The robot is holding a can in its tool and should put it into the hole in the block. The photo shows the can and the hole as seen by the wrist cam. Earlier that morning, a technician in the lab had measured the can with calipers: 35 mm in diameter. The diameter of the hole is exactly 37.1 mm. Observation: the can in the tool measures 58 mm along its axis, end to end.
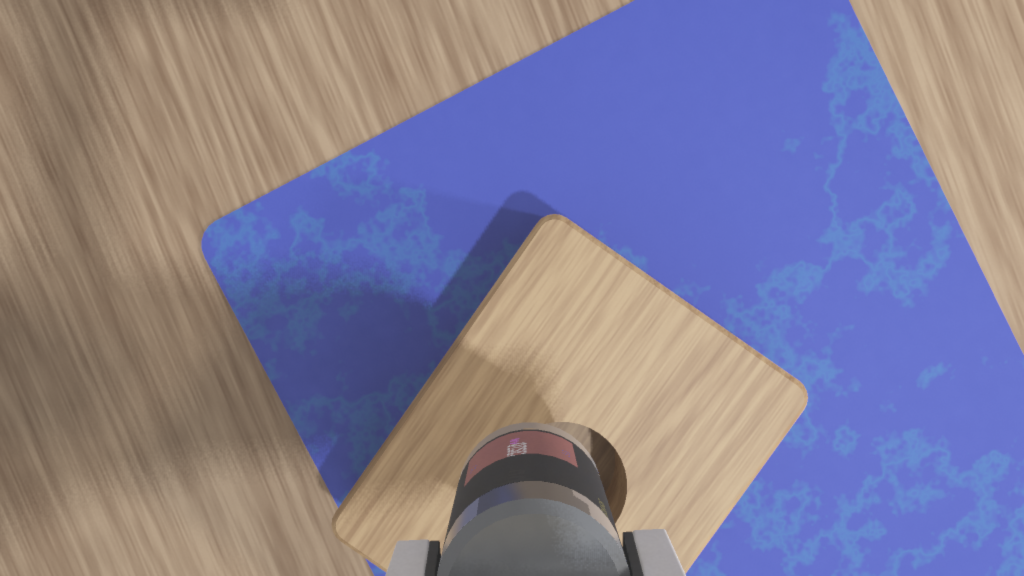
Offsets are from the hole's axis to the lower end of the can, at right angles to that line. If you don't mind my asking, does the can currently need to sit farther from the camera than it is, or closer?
farther
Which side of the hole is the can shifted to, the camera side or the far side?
The camera side, 9 mm.
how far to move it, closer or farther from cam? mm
farther, 9 mm
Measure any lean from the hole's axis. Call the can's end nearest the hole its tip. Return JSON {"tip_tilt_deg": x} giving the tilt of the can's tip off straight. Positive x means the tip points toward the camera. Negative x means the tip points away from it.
{"tip_tilt_deg": 1.9}
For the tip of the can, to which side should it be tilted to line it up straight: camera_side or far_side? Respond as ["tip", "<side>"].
["tip", "far_side"]
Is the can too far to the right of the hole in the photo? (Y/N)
N
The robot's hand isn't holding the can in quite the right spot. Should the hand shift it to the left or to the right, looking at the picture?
It should shift it to the right.
